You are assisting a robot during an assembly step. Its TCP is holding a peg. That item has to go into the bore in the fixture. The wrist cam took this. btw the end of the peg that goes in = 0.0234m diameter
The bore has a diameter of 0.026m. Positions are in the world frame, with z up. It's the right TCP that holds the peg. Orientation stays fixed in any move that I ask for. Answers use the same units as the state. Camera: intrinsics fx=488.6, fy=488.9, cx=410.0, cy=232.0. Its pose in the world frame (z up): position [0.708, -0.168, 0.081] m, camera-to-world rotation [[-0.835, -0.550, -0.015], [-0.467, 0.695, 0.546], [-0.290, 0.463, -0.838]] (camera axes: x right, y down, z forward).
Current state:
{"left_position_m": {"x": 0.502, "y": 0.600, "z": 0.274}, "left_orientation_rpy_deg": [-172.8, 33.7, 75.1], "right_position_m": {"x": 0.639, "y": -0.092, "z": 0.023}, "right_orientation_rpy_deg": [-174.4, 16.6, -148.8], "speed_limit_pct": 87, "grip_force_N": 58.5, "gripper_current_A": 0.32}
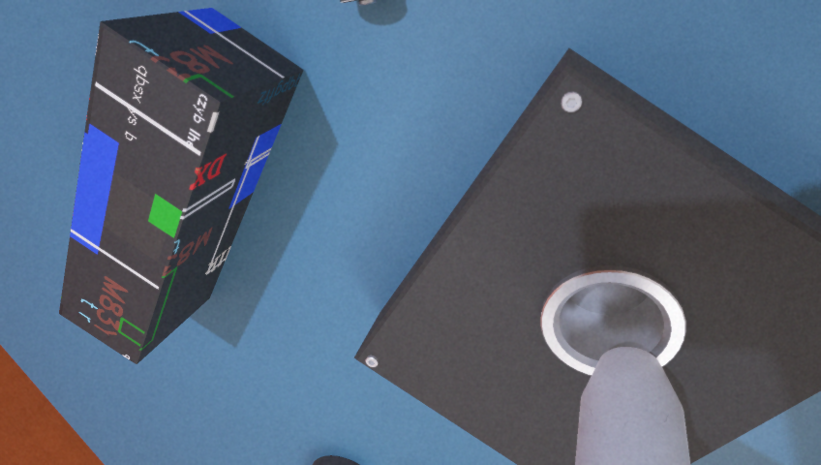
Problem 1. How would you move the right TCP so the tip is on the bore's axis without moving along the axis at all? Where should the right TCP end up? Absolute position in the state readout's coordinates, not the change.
{"x": 0.651, "y": -0.099, "z": 0.023}

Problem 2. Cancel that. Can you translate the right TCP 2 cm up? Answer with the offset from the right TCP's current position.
{"x": 0.000, "y": 0.000, "z": 0.020}
